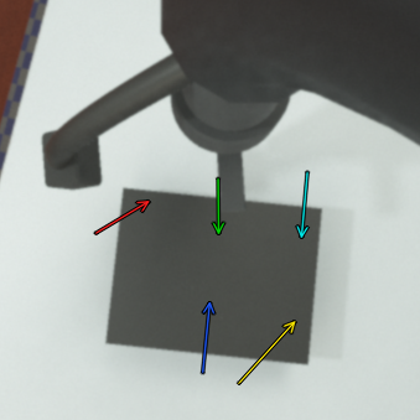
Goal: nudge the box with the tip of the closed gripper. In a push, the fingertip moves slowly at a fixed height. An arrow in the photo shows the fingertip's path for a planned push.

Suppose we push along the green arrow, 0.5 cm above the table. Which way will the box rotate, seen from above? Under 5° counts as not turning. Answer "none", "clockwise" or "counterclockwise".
none
